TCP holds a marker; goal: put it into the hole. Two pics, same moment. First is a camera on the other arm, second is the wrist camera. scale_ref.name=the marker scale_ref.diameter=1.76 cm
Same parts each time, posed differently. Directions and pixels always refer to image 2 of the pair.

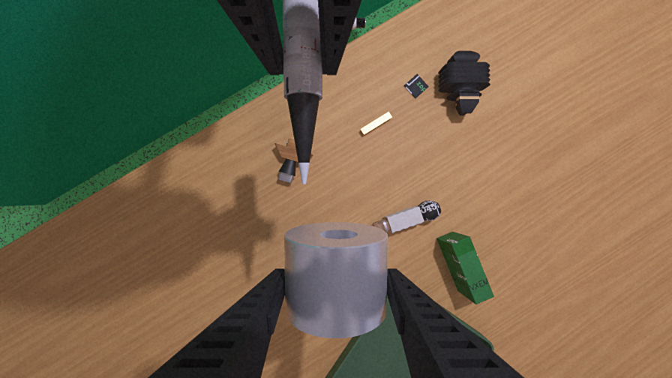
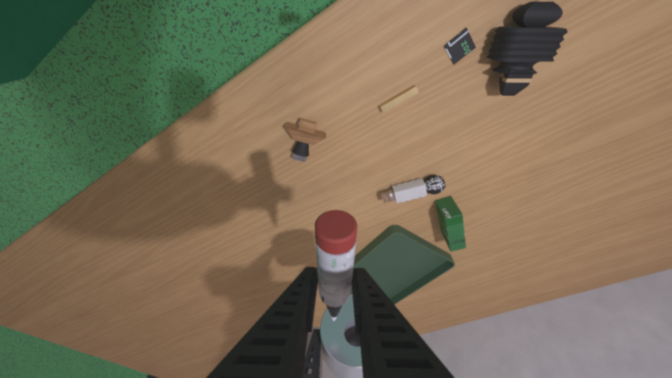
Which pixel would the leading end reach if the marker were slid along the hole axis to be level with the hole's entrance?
[333, 332]

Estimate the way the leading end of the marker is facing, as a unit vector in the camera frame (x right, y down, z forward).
[-0.01, 0.75, 0.67]

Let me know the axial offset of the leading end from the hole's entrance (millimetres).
24.1 mm

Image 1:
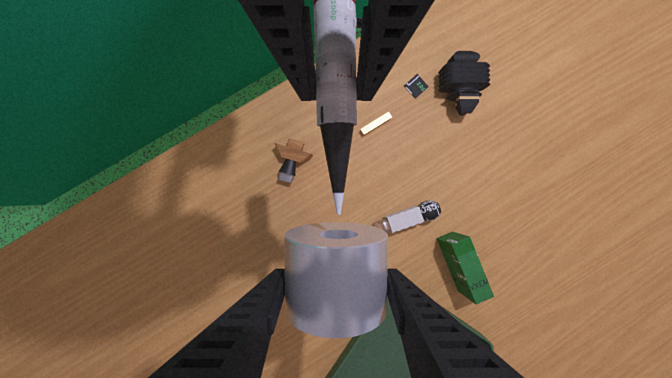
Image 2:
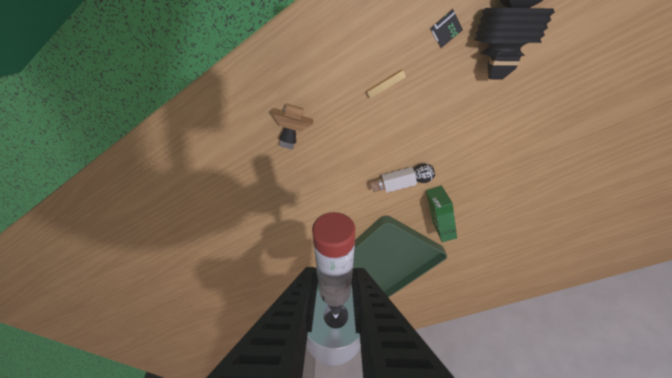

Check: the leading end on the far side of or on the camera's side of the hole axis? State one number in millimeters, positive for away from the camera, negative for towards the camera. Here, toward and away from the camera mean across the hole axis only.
-5.0

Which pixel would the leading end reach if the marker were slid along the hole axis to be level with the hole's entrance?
[335, 322]

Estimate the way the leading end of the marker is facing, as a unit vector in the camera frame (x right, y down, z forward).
[0.01, 0.72, 0.69]

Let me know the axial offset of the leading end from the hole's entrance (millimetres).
10.5 mm

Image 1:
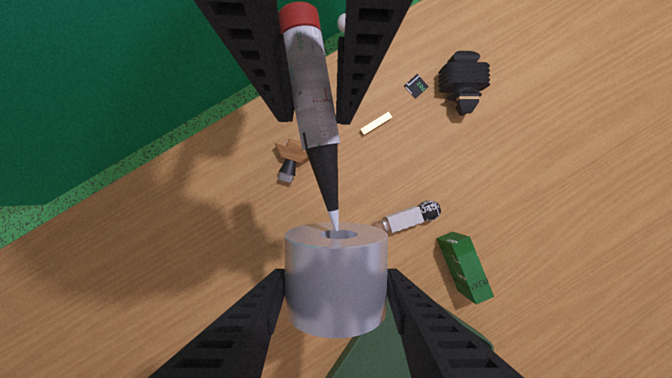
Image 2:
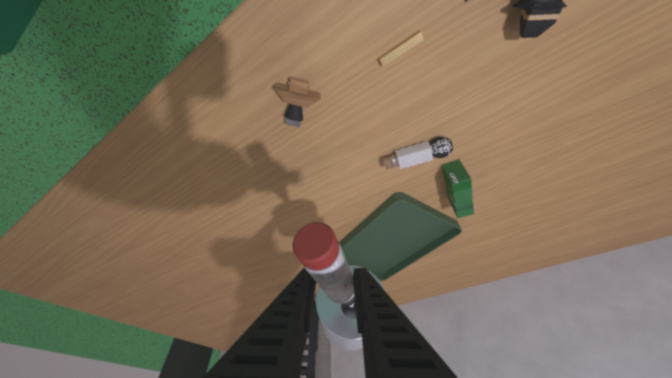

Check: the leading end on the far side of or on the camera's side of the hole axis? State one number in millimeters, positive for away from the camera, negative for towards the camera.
-1.4

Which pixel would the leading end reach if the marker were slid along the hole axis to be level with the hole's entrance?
[352, 306]

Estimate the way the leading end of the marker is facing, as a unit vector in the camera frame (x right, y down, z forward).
[0.21, 0.62, 0.76]

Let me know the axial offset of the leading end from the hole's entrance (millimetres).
2.1 mm

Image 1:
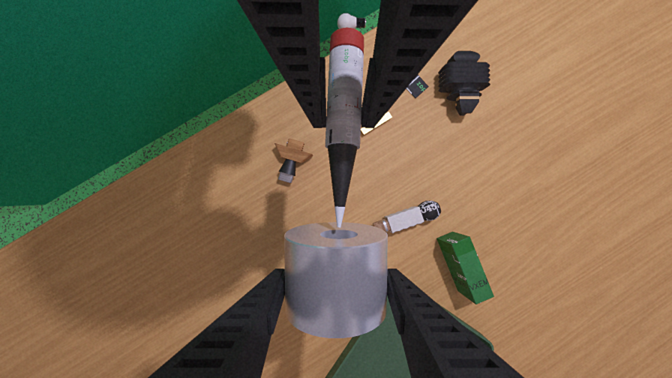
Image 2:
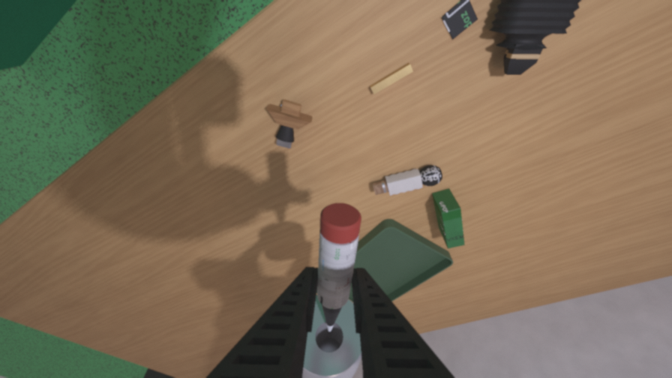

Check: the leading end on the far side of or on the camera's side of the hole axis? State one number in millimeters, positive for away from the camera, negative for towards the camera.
+2.7

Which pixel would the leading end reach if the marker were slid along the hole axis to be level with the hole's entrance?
[329, 331]

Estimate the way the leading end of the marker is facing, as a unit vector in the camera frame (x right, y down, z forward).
[-0.06, 0.82, 0.57]

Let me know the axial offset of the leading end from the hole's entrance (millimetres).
2.7 mm

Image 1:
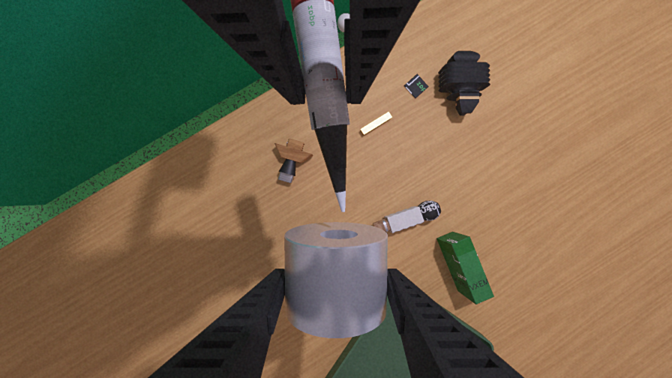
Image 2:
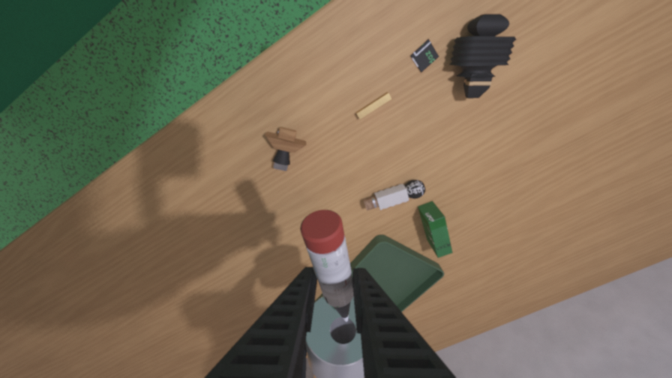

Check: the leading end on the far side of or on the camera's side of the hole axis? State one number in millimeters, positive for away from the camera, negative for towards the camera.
+1.2

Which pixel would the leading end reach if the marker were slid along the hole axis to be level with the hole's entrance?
[345, 328]

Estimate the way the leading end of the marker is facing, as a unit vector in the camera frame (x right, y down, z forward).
[0.13, 0.75, 0.65]

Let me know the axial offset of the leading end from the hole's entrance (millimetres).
10.8 mm
